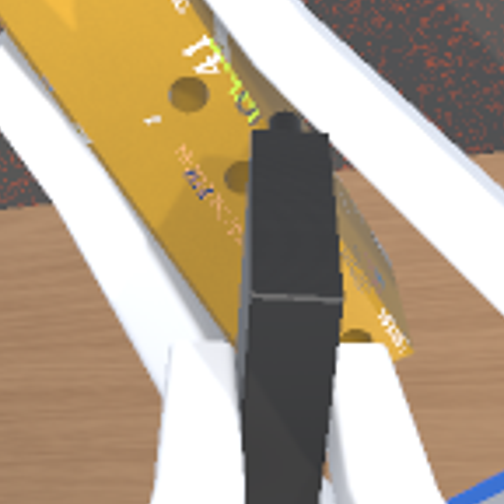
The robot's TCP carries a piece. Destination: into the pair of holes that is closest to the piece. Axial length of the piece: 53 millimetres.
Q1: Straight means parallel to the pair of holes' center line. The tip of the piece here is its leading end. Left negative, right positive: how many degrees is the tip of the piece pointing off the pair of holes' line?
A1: 3°
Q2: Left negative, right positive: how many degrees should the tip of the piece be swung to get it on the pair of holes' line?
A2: -3°
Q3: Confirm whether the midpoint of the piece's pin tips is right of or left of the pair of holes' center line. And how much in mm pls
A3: Left, 3.2 mm
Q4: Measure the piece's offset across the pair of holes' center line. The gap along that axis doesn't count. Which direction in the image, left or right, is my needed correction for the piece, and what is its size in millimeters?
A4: Right, 3.2 mm
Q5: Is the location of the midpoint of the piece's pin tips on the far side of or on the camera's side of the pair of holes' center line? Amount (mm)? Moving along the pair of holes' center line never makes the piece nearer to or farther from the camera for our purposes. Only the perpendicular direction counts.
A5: Camera's side, 8.5 mm
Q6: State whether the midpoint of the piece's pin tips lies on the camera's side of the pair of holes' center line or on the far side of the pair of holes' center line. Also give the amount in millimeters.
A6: Camera's side, 8.5 mm
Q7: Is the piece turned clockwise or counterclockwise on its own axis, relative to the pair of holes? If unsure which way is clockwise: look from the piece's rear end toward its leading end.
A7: Clockwise
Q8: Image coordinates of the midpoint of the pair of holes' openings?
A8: (301, 263)
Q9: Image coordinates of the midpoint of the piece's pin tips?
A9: (276, 228)
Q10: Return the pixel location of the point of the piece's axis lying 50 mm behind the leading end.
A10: (281, 447)
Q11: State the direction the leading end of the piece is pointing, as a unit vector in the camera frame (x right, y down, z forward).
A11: [0.06, -0.52, 0.85]
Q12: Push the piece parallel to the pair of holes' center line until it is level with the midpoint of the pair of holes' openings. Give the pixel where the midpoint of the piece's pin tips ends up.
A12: (275, 222)
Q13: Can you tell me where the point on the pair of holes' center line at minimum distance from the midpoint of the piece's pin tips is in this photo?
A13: (302, 269)
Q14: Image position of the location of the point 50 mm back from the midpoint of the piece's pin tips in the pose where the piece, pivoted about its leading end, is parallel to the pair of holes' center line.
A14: (303, 437)
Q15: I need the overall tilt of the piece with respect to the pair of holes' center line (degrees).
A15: 4 degrees
